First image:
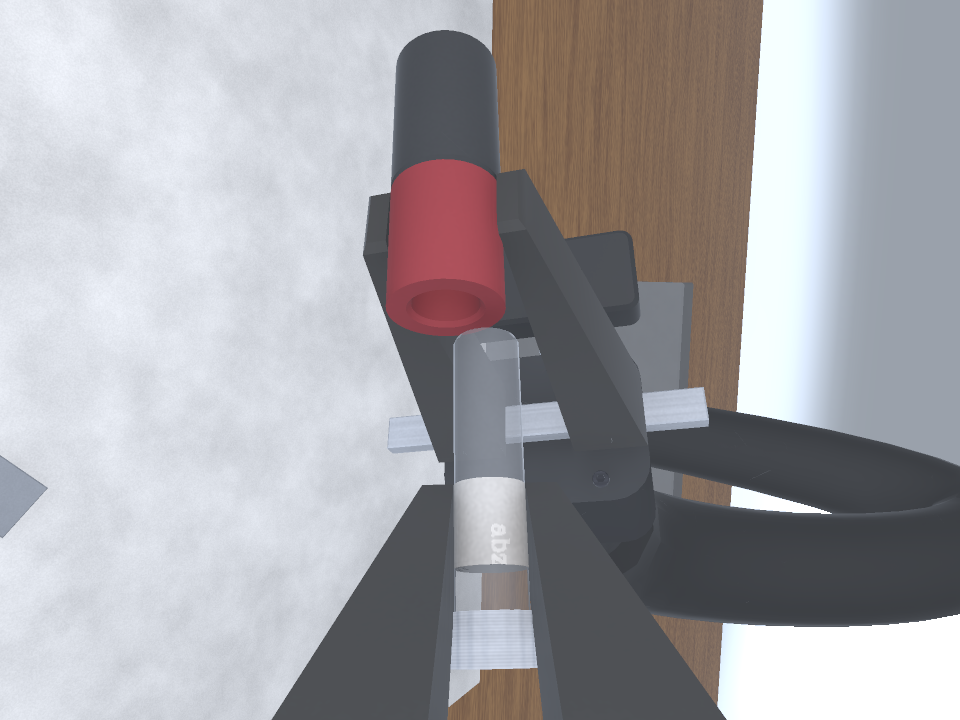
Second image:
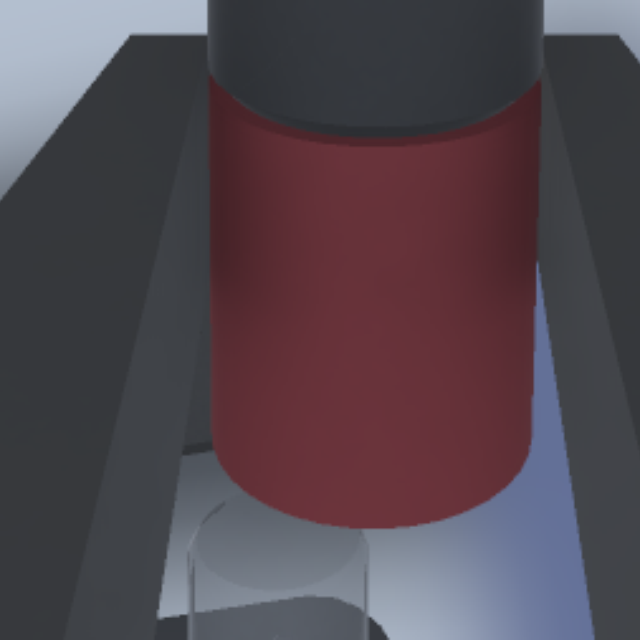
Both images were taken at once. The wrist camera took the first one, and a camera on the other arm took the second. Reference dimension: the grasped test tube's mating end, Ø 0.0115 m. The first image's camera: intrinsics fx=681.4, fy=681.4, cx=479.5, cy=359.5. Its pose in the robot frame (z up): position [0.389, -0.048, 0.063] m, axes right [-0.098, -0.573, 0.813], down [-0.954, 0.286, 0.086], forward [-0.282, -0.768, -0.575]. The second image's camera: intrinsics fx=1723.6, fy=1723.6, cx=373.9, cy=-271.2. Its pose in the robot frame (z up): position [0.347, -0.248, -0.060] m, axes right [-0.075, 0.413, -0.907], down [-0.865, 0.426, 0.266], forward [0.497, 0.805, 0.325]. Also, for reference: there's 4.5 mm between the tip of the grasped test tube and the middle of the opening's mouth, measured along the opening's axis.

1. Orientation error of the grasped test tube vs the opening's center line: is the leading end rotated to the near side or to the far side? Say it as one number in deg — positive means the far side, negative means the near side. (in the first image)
-1
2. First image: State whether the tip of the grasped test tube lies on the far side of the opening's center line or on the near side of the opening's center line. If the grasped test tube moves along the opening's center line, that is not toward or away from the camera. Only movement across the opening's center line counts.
far side
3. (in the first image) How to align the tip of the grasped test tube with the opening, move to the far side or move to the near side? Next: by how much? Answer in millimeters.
3.1 mm to the near side
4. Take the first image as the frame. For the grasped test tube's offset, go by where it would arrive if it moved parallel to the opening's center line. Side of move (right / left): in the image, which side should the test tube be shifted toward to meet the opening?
Left
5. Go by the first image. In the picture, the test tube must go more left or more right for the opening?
More left
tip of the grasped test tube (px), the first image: x=485, y=340
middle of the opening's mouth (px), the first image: x=445, y=309
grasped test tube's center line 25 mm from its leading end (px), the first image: x=489, y=480
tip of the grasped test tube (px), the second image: x=278, y=536
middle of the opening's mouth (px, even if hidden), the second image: x=371, y=427
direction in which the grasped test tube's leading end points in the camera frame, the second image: [0.01, -0.98, -0.18]
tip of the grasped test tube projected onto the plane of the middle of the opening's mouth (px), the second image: x=278, y=471
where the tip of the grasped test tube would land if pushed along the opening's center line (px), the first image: x=485, y=317
